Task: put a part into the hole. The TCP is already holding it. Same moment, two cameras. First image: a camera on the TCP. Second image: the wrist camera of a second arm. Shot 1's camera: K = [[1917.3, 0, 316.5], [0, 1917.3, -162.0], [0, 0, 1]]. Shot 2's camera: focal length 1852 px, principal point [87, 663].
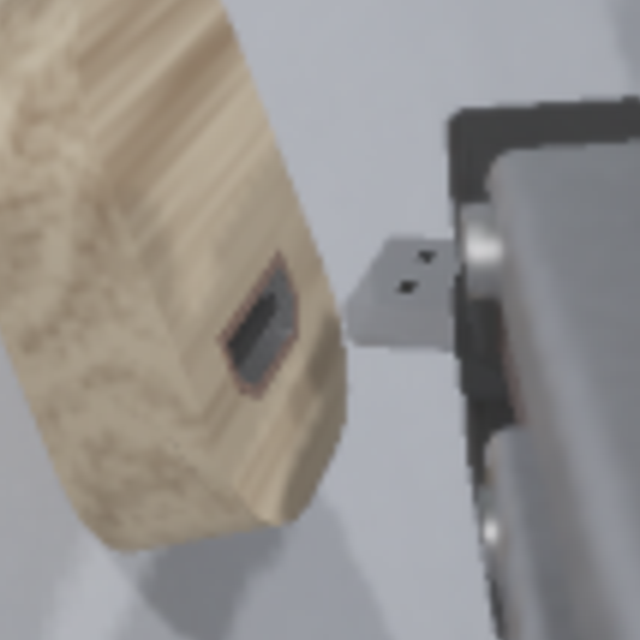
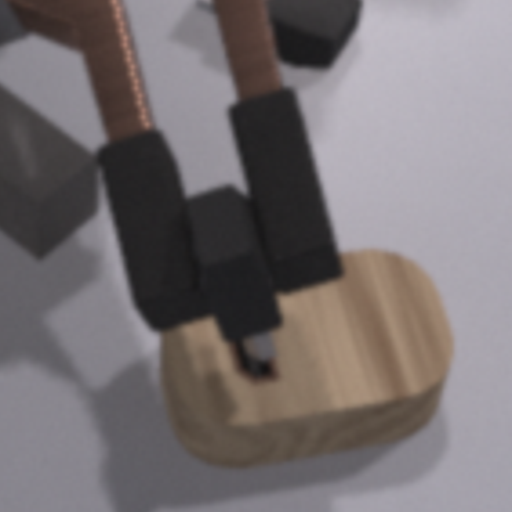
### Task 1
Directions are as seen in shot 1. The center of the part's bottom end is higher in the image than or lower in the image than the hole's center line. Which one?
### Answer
Higher
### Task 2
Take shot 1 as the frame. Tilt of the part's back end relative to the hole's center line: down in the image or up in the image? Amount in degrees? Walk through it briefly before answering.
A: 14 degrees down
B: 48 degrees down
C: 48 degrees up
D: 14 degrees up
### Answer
Leading end at [367, 294]
10 mm back along its center line: [488, 300]
If it were straight, that would be at [481, 269]
The difference has a component of 32.5 px down in the image
At about 12.87 px/mm, that's 32.5 / 12.87 = 2.5 mm
Its back end leans asin(2.5 / 10) = 14° that way, so its leading end points up in the image
Answer: A
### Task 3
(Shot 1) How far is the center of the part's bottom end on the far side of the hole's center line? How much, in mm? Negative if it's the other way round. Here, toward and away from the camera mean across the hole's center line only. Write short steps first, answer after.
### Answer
Shot 1: leading end at [367, 294], hole at [264, 329]
Shot 2: leading end at [256, 324], hole at [248, 342]
Let g be the gap along the axis, d the offset away from shot 1's camera, and s the offset downward in shot 1
s ≈ -0.9 mm
In shot 1 it looks 8.8 mm out along the axis: 0.91 g + 0.42 d = 8.8
In shot 2 it looks 3.0 mm out along the axis: 0.58 g - 0.81 d + 0.05 s = 3.0
Solving: g = 8.6 mm, d = 2.4 mm
Answer: 2.4
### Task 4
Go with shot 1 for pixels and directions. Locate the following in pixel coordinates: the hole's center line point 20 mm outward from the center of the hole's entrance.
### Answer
[491, 279]
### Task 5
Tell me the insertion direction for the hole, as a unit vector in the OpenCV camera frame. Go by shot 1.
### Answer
[-0.90, 0.29, 0.34]
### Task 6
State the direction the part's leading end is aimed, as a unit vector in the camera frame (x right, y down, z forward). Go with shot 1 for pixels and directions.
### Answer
[-0.96, 0.02, 0.29]
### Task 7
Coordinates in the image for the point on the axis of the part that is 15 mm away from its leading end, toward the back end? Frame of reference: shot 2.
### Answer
[236, 272]
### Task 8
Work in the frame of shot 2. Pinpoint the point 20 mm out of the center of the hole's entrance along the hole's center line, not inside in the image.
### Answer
[257, 267]
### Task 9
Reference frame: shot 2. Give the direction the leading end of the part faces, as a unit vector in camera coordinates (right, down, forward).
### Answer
[0.28, 0.36, 0.89]
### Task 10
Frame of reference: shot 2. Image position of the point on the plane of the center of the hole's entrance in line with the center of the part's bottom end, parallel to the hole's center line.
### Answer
[252, 355]
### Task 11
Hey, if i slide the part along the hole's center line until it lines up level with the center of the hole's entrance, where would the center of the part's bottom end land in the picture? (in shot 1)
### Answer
[274, 315]
